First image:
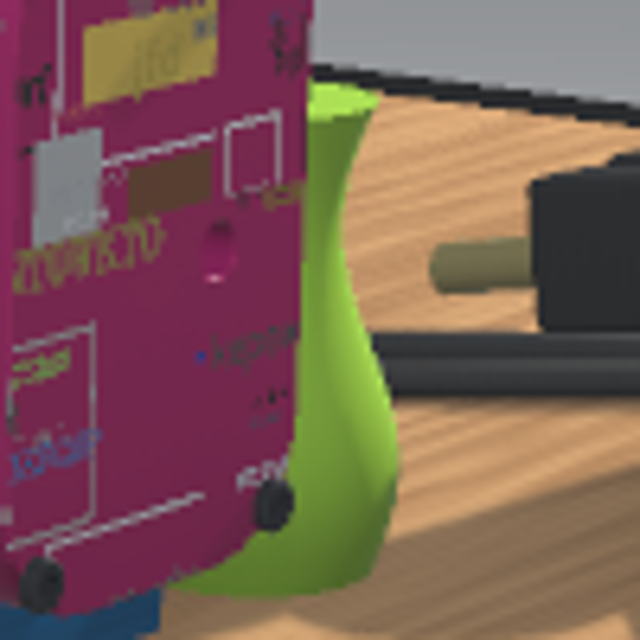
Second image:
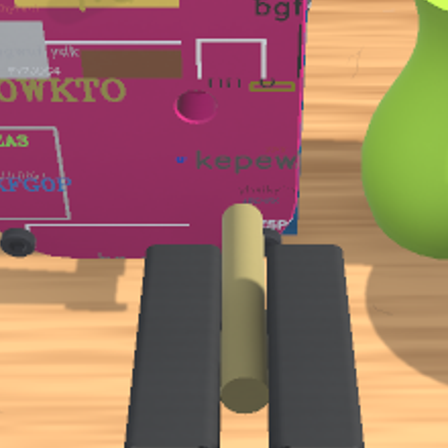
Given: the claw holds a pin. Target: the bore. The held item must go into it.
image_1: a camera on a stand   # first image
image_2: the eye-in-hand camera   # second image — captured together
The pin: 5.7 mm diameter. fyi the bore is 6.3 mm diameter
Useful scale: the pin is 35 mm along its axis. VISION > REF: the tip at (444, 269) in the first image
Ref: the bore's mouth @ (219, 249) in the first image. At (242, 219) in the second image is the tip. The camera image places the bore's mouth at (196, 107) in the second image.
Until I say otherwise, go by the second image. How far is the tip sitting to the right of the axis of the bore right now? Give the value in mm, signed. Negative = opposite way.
+7

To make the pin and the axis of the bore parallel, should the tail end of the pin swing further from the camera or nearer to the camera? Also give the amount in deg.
12° further

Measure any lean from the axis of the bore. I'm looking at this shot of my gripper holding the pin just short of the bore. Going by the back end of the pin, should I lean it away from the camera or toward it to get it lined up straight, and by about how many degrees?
Away from the camera, 12°
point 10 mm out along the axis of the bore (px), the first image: (295, 262)
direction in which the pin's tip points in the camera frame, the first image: [-0.73, -0.03, 0.68]
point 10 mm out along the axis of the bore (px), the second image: (194, 150)
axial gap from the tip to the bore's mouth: 24 mm
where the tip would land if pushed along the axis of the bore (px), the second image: (242, 107)
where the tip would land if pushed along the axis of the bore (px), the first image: (257, 239)
